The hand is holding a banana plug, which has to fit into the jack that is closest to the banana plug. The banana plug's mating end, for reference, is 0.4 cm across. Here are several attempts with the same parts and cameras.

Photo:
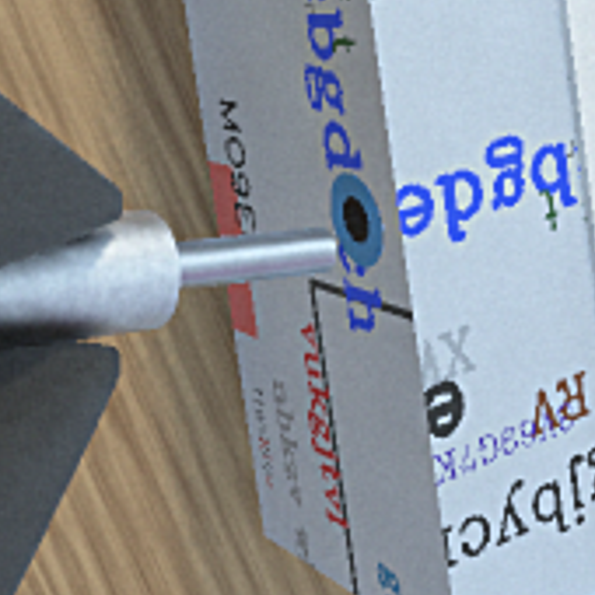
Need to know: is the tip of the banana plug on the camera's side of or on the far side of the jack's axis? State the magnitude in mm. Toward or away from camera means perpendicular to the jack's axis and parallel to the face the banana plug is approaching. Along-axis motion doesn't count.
6 mm to the camera's side

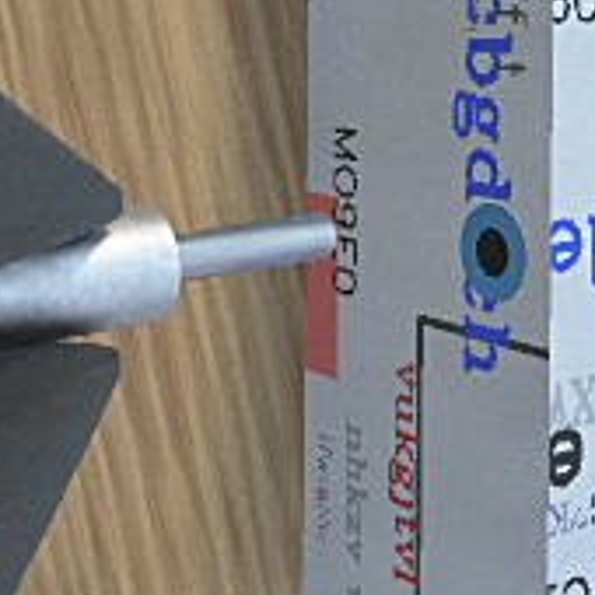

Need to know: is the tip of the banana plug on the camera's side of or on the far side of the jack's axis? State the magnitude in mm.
4 mm to the far side

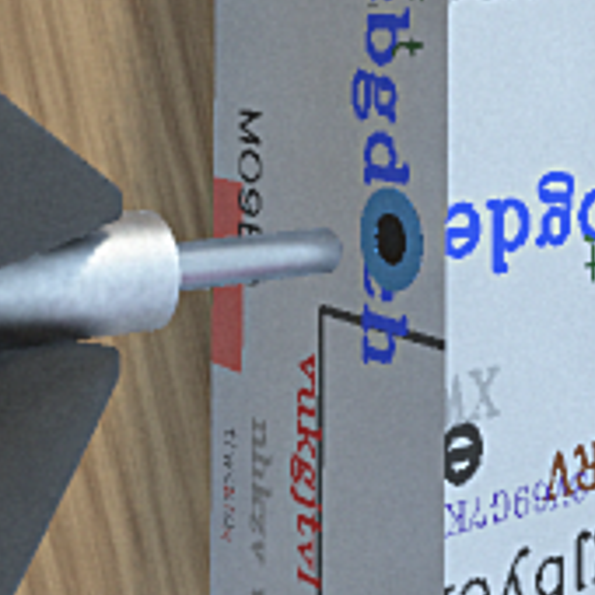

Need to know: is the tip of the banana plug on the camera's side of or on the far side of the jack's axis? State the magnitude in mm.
3 mm to the far side

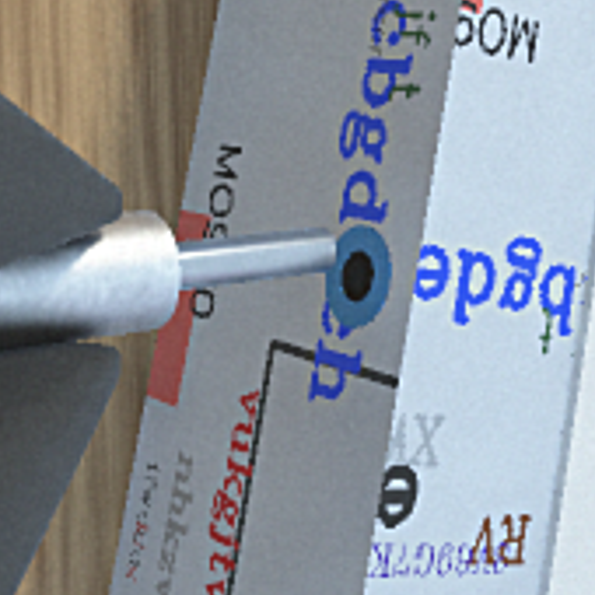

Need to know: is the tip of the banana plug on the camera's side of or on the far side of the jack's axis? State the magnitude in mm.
0 mm

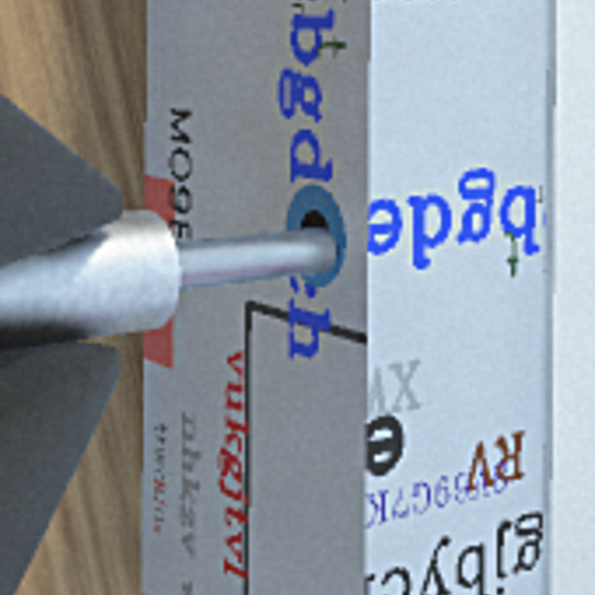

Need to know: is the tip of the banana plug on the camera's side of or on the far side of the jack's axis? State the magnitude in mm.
2 mm to the camera's side

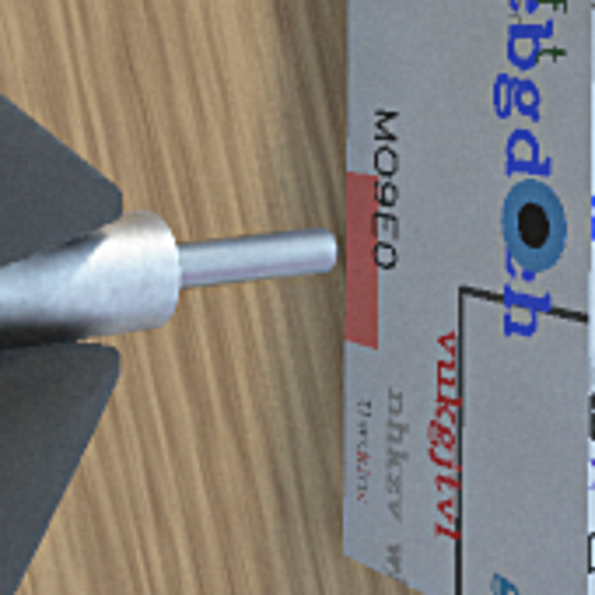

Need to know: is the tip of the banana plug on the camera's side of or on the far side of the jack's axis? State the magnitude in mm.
0 mm

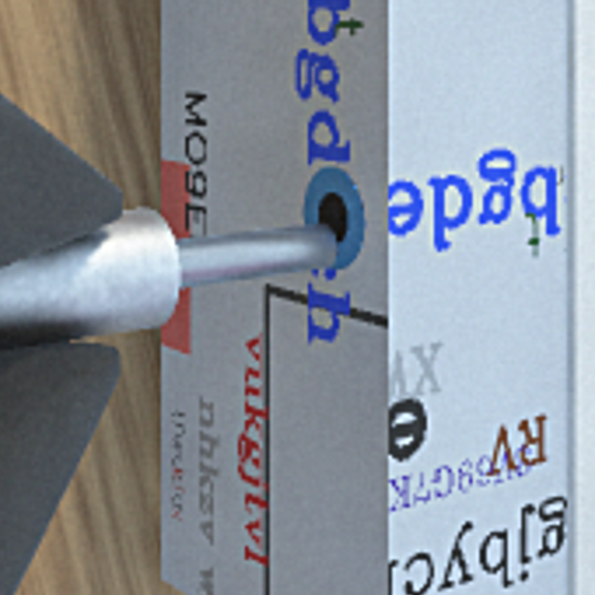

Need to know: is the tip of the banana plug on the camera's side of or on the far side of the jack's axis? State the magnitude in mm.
1 mm to the far side

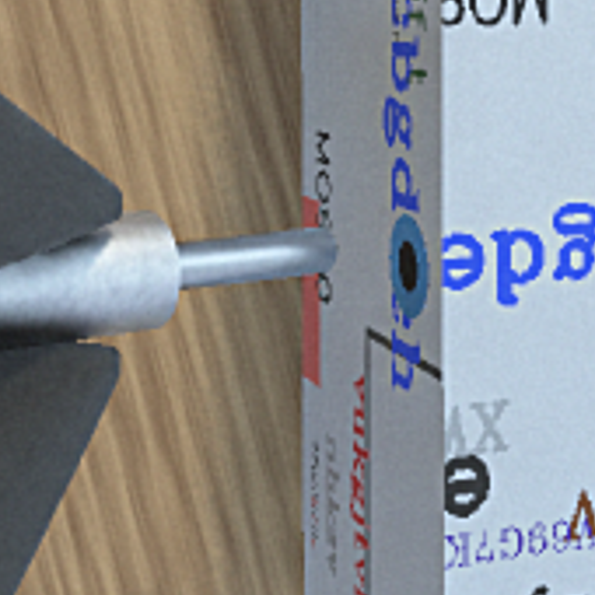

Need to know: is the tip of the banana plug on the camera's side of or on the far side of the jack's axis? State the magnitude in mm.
2 mm to the far side
